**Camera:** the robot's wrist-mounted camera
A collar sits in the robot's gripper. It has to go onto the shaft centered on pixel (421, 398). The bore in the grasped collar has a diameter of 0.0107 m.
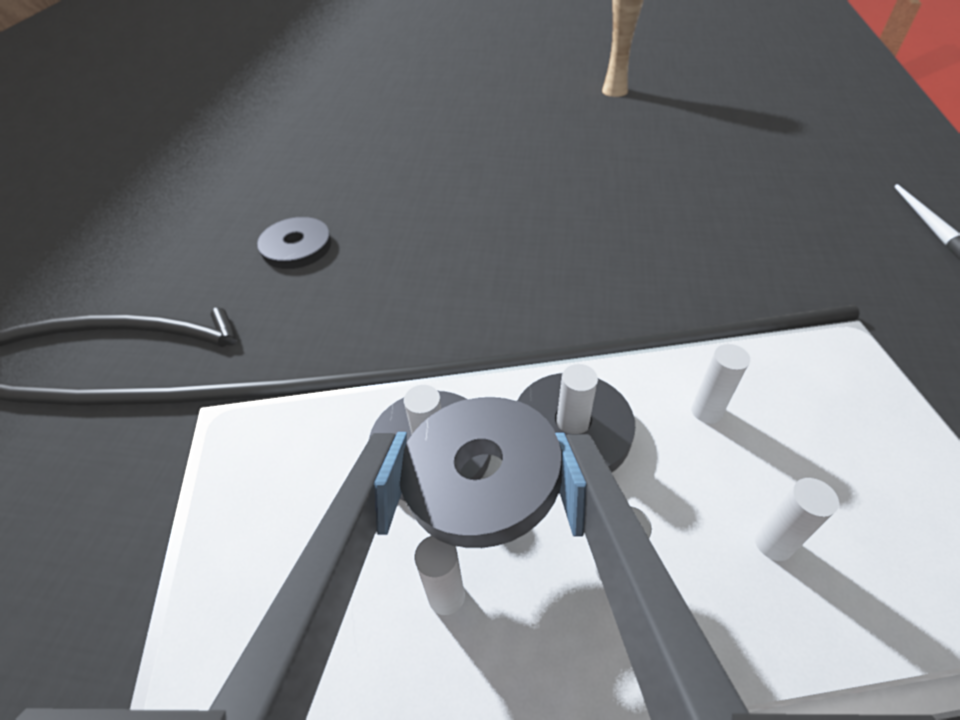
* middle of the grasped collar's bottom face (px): (483, 474)
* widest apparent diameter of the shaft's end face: 36 px
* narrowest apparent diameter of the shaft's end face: 28 px
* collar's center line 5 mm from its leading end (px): (479, 461)
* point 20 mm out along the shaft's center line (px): (411, 345)
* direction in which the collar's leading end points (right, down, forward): [0.18, 0.69, 0.70]
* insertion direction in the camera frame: [0.04, 0.65, 0.76]
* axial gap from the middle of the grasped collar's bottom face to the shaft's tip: 4.2 mm
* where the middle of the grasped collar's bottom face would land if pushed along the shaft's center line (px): (483, 483)
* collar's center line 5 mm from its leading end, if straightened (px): (482, 462)
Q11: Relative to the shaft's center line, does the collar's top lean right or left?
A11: left
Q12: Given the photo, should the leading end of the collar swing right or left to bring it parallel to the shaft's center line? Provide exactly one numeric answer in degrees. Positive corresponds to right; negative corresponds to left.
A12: -7
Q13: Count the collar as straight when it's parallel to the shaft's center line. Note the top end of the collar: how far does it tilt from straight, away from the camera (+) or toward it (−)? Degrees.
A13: 5°
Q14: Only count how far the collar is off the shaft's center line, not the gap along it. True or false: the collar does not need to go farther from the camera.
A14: False
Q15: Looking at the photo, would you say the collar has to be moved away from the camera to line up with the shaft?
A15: Yes
